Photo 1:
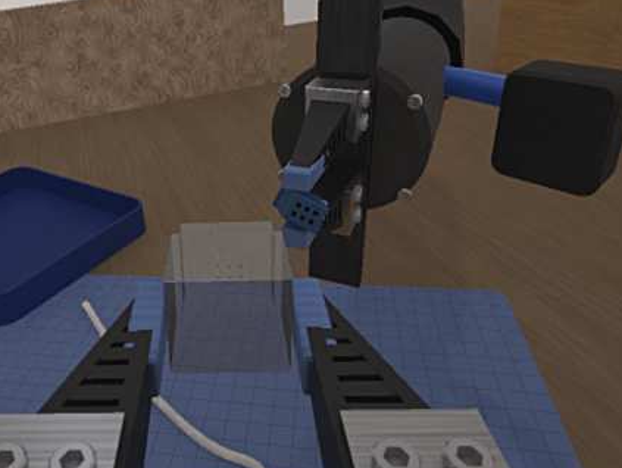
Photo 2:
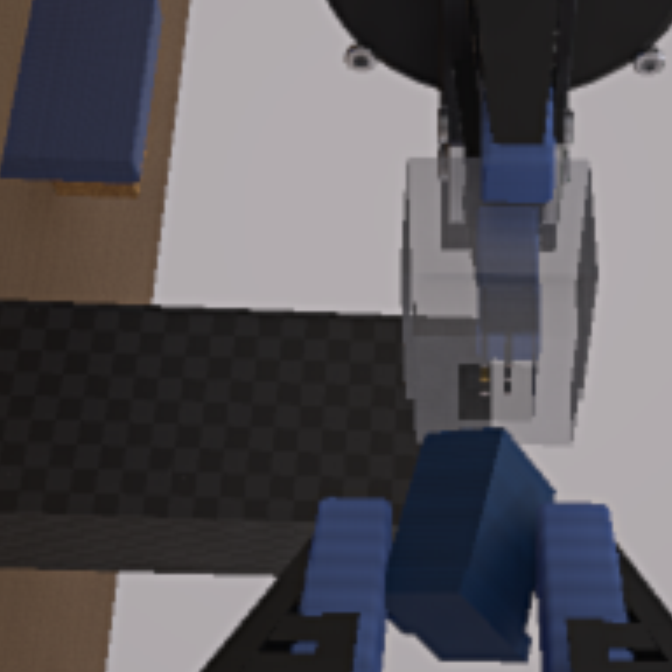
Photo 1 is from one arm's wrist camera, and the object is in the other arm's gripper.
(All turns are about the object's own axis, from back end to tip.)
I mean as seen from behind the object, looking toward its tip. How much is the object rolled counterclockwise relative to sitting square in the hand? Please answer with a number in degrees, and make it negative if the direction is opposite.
+29

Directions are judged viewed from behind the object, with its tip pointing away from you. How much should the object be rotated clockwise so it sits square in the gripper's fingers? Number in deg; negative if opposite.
+29

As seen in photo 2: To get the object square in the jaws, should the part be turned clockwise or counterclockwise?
clockwise

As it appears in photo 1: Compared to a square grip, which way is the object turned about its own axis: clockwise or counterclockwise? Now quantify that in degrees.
29° clockwise

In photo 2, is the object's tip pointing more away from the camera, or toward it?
away
